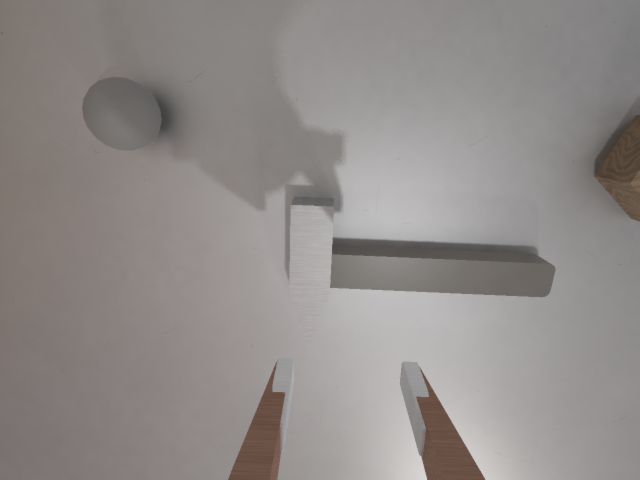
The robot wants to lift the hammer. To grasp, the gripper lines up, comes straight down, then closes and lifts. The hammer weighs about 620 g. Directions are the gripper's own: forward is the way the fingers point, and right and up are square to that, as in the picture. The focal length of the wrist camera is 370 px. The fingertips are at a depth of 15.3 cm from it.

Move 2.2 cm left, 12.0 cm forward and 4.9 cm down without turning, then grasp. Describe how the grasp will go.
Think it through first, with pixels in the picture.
Open fingertips: (279, 323) and (337, 324)
Their height above the table: 1.7 cm
Way in: clear.
The fingers overlap it by 1.1 cm from their tips.
Width at the pads: 1.2 cm
Once gripped, the pads press on it about 15° from head-on.
Weight: about 620 g
Center of mass: (322, 262), 5.0 cm horizontally from the middle of where it's gripped
That's more twist than the pads can resist.
Answer: It swings in the fingers, since they grip too far from its center of mass.

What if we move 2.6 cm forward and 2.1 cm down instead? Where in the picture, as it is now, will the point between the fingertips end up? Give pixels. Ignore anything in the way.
(342, 373)

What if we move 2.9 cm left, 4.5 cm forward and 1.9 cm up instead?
(288, 283)
